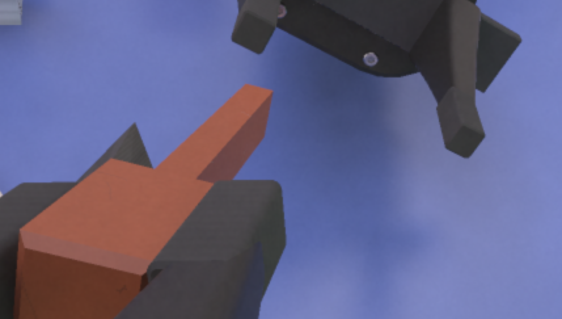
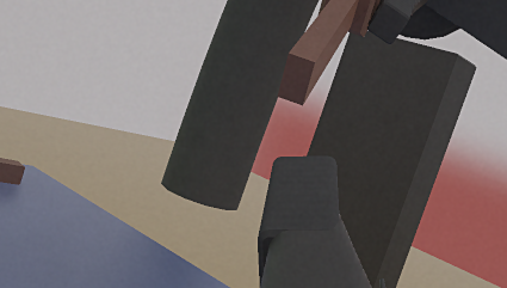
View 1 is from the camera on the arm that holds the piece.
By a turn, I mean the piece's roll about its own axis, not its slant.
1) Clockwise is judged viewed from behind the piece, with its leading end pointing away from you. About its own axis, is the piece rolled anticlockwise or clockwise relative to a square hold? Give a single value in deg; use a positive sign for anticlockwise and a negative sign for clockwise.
-16
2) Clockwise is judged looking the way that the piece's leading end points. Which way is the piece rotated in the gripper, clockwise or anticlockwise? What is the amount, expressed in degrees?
16° clockwise
